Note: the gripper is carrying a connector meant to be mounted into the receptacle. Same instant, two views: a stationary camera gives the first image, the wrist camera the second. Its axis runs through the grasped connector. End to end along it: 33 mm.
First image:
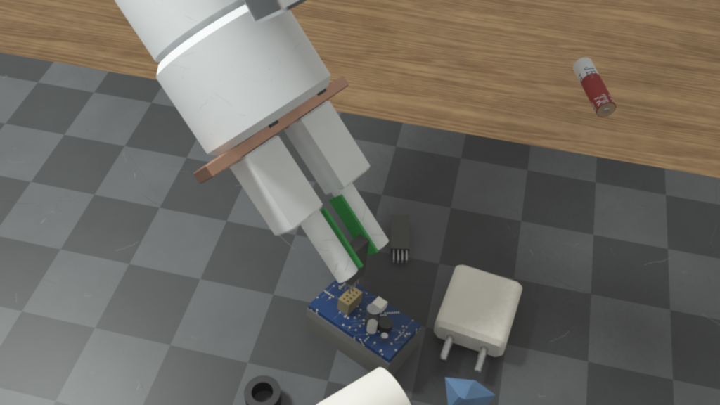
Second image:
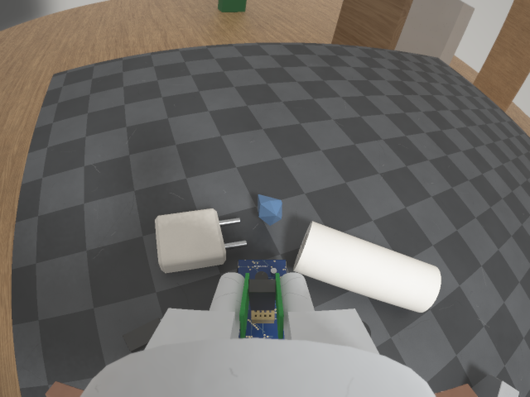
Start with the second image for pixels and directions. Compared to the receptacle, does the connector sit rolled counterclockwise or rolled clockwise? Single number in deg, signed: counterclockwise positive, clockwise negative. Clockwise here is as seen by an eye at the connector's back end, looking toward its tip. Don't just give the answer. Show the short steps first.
Across its tip, its midline runs from (254, 309) to (271, 309)
Matched to the receptacle, that would run from (254, 309) to (271, 309)
So it's rolled about 0°
Final answer: 0

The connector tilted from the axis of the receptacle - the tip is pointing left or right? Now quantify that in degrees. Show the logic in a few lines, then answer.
Tip at (262, 309)
30 mm back along its center line: (262, 288)
If it were straight, that would be at (262, 288)
The difference has a component of 0.2 px left
At about 2.43 px/mm, that's 0.2 / 2.43 = 0.1 mm
Its back end leans asin(0.1 / 30) = 0° that way
Final answer: 0°
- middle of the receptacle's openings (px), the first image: (350, 295)
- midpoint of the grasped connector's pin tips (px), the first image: (351, 286)
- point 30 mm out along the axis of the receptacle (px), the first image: (355, 257)
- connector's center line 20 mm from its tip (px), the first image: (355, 260)
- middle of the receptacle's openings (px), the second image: (262, 313)
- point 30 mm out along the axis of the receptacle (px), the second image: (262, 294)
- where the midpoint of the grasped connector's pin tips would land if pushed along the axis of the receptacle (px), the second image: (263, 313)
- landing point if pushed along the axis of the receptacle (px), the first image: (350, 295)

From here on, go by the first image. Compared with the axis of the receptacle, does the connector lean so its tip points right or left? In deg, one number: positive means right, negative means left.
0
